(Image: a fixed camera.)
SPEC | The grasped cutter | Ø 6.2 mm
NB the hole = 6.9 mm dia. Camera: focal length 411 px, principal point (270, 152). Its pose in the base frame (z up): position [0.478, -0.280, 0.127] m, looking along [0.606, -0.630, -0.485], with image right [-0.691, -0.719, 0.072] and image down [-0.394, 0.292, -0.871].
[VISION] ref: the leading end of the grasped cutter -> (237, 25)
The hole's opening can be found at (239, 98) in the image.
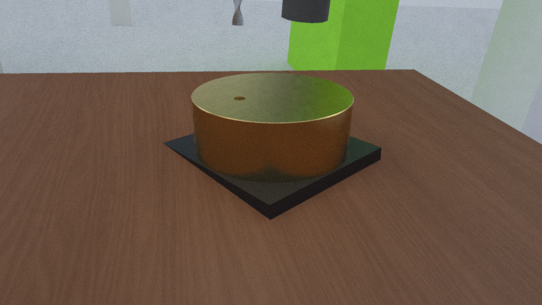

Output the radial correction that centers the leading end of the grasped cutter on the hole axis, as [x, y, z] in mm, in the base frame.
[0.8, -1.0, -0.1]
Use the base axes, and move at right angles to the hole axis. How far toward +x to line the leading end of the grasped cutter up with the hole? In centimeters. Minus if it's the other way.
0.08
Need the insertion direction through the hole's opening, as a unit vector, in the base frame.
[-0.08, 0.00, -1.00]
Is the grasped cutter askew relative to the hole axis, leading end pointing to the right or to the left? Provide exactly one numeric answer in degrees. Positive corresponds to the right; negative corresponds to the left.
0
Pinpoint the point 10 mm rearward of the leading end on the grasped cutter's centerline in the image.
(237, 5)
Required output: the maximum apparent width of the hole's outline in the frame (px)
12
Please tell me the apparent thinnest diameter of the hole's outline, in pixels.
4
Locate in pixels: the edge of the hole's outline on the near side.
(239, 100)
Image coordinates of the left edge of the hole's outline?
(233, 98)
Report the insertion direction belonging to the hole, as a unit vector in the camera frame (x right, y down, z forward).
[-0.01, 0.90, 0.43]
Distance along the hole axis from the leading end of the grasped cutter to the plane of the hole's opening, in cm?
4.10 cm
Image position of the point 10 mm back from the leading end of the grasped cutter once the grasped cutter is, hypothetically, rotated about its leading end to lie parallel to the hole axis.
(237, 5)
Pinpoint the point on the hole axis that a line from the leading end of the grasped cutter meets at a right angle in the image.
(238, 24)
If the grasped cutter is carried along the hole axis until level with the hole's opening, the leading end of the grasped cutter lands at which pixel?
(239, 99)
